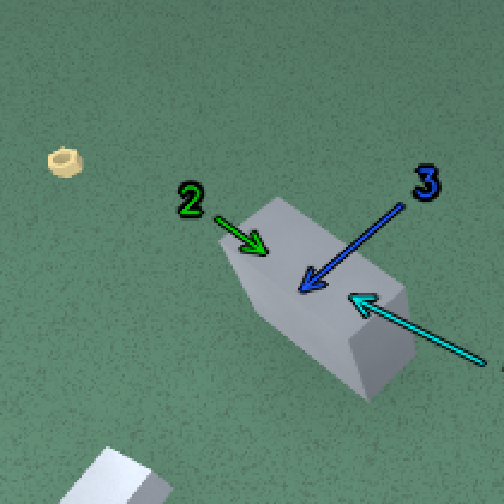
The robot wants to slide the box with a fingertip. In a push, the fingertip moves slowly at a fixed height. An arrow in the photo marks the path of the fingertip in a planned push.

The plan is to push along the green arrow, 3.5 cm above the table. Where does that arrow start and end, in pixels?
From [217, 219] to [263, 252]

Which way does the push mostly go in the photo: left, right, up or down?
right

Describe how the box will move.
It slides along with almost no turn.
